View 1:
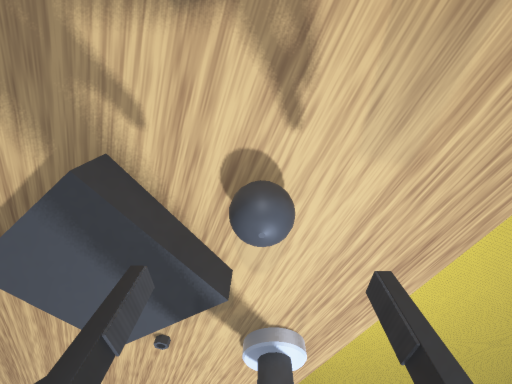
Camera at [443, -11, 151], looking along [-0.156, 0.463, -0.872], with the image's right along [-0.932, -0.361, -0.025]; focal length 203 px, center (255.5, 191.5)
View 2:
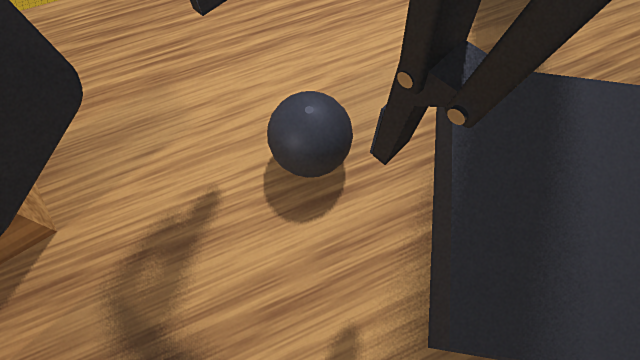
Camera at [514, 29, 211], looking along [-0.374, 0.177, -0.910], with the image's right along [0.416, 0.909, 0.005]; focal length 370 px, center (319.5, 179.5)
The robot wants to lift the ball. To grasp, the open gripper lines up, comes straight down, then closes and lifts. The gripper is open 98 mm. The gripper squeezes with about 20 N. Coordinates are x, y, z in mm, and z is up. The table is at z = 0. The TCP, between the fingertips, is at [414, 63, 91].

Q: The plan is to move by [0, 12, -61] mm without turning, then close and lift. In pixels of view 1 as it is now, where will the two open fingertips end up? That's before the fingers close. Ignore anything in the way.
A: [188, 216] and [320, 218]

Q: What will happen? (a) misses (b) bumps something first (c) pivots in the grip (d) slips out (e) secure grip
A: e

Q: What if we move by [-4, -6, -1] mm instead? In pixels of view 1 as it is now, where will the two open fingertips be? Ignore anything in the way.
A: [161, 268] and [383, 273]

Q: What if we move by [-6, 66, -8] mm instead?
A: [154, 331] and [306, 335]

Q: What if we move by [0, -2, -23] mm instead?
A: [171, 238] and [351, 242]

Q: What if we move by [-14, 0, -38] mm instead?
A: [202, 230] and [359, 233]
